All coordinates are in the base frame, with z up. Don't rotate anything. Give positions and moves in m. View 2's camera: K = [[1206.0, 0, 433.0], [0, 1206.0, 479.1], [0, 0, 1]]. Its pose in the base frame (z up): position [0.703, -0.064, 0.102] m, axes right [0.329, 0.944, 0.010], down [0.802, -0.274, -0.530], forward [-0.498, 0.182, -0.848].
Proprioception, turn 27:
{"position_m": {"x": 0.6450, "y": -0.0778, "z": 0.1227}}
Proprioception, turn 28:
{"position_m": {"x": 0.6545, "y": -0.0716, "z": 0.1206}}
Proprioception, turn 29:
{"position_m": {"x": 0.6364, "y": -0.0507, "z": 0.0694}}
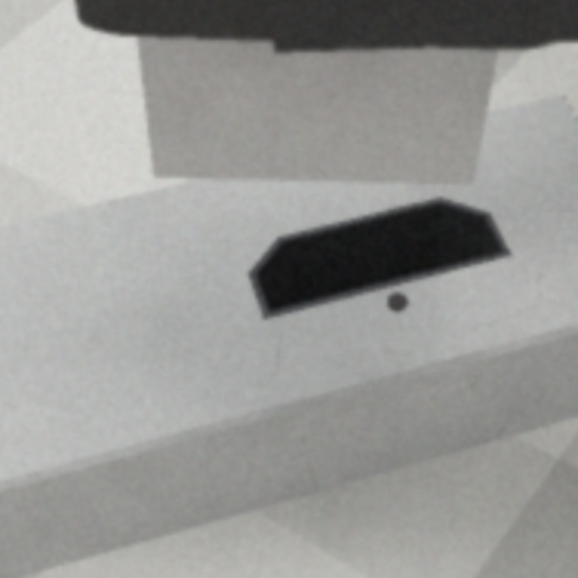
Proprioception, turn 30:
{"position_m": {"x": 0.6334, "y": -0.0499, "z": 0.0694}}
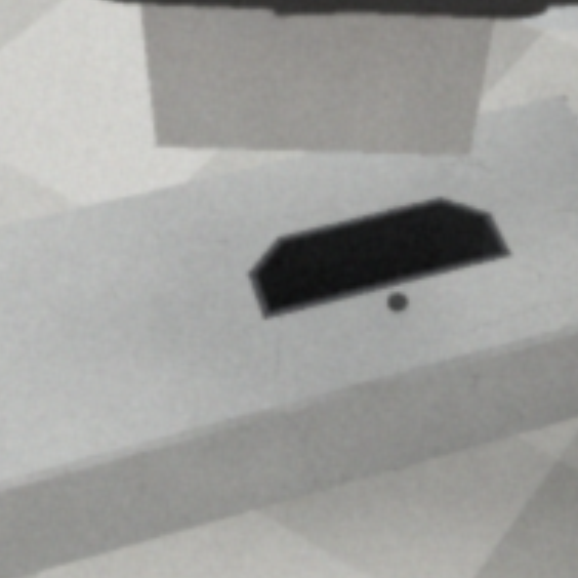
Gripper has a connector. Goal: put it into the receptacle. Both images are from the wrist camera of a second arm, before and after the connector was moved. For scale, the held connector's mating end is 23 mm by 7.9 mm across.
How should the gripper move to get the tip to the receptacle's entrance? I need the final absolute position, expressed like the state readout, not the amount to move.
{"x": 0.6260, "y": -0.0435, "z": 0.0449}
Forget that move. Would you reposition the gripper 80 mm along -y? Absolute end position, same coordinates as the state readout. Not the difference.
{"x": 0.6334, "y": -0.1299, "z": 0.0694}
